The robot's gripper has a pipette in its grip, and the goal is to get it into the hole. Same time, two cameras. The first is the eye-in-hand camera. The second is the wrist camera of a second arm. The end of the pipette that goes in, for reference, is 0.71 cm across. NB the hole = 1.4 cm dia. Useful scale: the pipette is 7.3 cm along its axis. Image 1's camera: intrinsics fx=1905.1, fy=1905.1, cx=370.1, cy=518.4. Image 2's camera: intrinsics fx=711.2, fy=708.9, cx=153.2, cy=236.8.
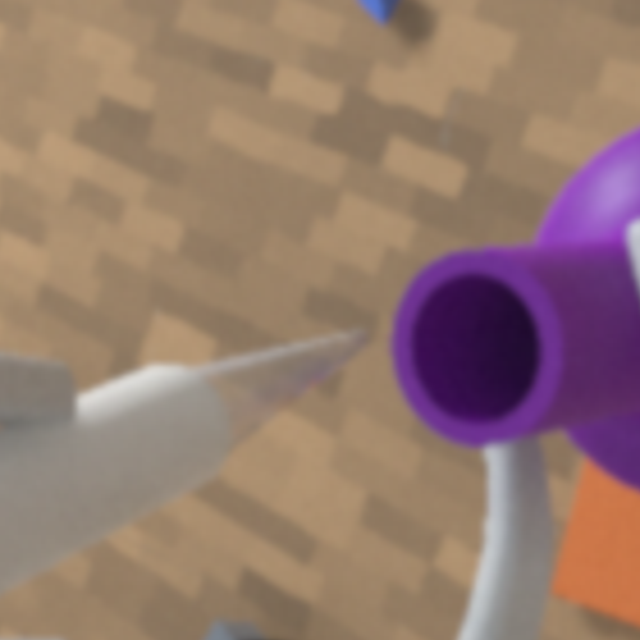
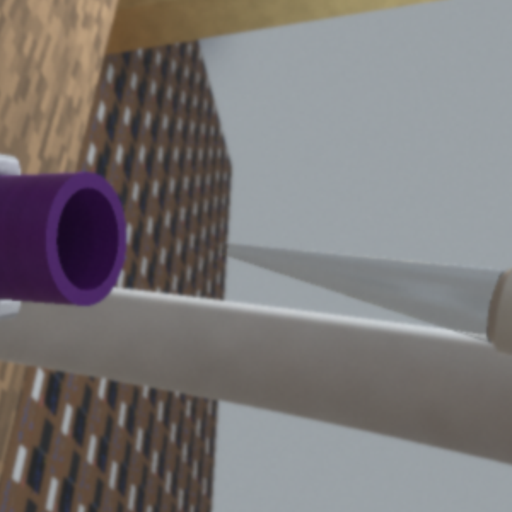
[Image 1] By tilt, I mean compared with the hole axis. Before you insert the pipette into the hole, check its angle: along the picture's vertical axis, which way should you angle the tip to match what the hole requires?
Down
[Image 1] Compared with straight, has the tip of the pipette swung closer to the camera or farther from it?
farther
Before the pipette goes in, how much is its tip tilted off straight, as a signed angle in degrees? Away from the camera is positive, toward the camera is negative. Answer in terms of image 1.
+11°
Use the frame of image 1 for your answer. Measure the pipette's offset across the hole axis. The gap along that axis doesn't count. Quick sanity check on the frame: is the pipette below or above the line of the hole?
Above
